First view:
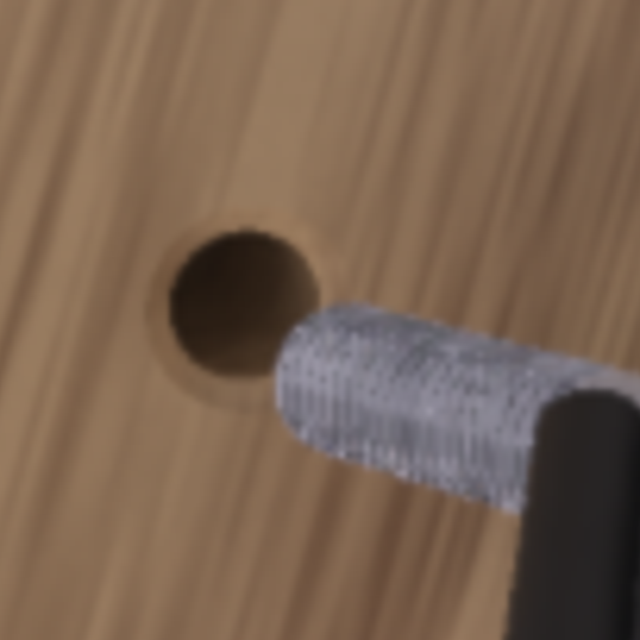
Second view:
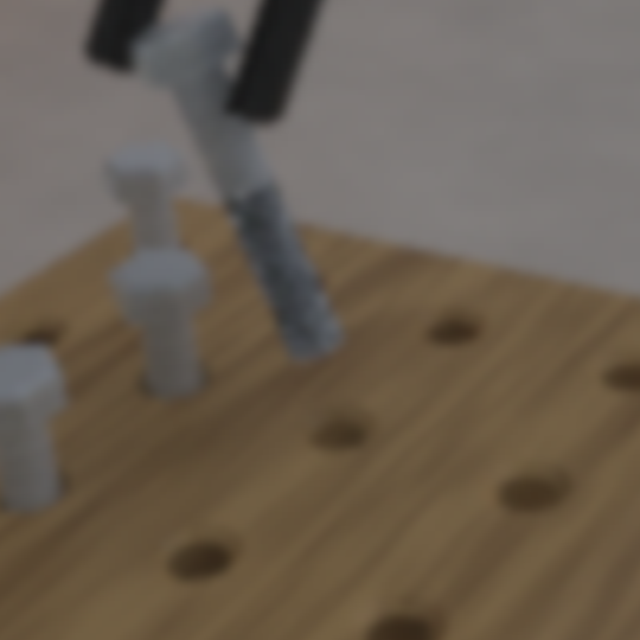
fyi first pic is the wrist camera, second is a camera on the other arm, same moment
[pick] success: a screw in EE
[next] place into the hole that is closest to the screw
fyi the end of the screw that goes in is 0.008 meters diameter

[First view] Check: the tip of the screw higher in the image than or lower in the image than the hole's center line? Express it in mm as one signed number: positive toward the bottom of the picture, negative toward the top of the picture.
1.9
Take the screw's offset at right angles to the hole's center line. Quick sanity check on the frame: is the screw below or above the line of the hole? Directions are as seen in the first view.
Below
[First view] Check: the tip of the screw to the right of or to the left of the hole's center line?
right
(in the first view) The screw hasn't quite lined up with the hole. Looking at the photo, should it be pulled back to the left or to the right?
It should be pulled back to the left.
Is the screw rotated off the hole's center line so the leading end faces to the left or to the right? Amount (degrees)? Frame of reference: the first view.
left, 18°
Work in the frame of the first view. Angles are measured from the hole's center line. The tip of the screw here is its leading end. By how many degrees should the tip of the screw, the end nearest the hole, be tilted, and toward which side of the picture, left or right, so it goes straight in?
18° to the right
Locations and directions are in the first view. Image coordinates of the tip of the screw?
[339, 377]
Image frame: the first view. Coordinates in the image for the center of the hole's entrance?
[250, 309]
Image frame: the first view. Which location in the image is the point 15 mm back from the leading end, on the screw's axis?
[495, 421]
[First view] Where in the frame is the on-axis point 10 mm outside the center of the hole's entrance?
[287, 338]
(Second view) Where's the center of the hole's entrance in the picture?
[337, 427]
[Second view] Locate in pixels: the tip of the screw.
[317, 346]
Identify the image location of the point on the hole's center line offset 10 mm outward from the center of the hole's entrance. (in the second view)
[330, 364]
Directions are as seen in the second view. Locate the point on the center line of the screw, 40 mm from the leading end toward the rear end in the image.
[198, 80]
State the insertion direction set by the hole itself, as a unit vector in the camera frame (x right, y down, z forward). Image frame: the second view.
[0.11, 0.91, 0.41]
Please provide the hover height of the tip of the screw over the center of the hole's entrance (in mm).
11.3 mm
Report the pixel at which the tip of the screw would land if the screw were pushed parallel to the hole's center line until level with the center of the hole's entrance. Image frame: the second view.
[324, 418]
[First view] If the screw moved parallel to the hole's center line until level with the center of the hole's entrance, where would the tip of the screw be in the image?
[294, 342]
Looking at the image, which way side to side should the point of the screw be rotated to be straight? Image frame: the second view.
Left
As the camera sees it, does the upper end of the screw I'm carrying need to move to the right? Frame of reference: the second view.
Yes
